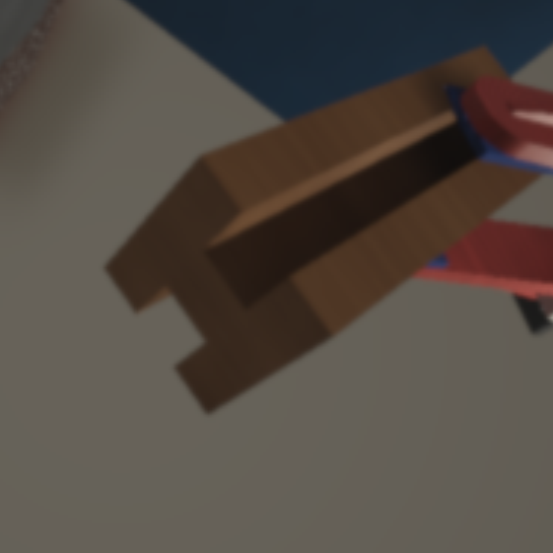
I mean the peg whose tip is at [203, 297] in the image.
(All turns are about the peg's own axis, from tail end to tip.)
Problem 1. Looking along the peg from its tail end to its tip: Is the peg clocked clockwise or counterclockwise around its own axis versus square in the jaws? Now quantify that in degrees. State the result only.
counterclockwise, 4 degrees
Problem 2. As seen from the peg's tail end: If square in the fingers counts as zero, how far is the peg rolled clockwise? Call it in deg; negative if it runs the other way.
-4
